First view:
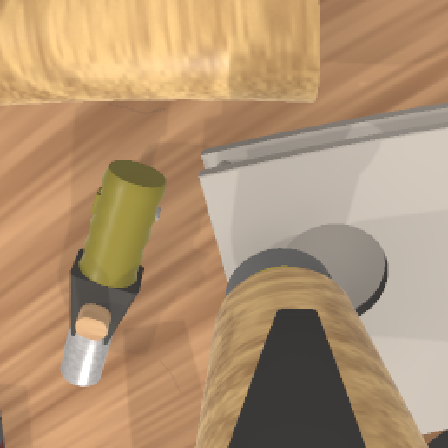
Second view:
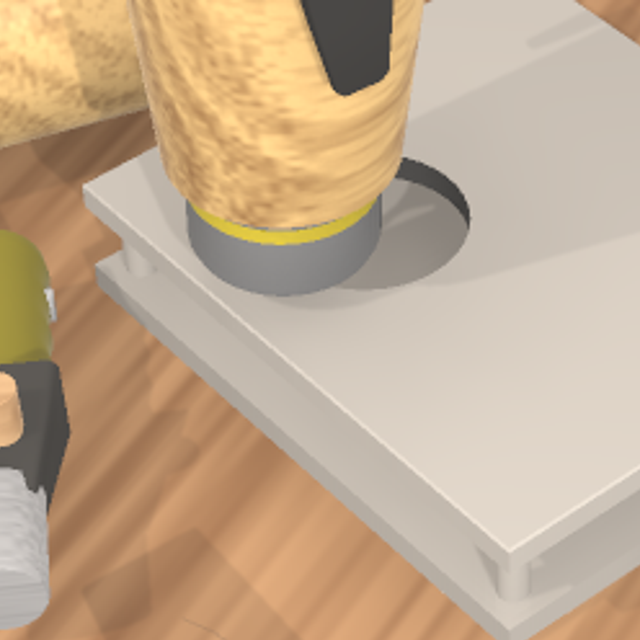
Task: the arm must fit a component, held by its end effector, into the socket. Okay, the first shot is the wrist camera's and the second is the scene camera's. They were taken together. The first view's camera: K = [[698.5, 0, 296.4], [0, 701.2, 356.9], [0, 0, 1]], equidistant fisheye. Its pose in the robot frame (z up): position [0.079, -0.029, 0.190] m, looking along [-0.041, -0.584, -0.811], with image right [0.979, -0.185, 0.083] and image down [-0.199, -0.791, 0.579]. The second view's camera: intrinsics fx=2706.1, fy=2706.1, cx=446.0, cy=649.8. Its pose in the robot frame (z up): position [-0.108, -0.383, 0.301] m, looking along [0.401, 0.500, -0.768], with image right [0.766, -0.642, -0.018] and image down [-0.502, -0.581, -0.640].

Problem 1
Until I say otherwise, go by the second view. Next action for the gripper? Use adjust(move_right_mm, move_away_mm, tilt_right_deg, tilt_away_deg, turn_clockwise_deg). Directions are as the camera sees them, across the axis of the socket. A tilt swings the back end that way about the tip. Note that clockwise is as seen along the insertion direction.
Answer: adjust(12.9, 7.9, -2, 1, 0)
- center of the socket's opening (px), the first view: [332, 275]
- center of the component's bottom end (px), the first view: [279, 293]
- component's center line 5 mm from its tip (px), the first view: [281, 303]
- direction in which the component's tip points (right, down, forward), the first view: [-0.11, -0.60, 0.79]
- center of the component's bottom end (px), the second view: [284, 232]
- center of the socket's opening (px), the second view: [368, 220]
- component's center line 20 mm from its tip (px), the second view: [281, 130]
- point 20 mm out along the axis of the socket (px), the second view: [362, 118]
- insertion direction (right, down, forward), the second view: [0.02, 0.64, 0.77]
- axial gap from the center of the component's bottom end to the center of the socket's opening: 5 mm
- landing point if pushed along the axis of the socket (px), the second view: [287, 259]
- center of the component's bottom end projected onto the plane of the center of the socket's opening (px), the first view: [278, 283]
